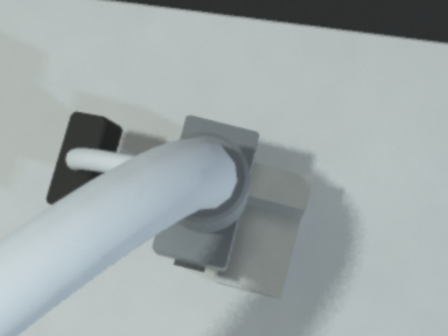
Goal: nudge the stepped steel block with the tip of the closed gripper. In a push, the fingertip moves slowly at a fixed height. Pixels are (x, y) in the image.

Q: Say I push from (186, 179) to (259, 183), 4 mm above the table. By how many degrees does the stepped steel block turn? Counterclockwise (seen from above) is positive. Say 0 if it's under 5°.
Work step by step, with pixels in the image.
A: In the image, it goes mostly right.
The center of mass is at (267, 214).
The push's line passes above the center of mass.
Pushing right, above the center of mass, turns it clockwise.
Answer: -20
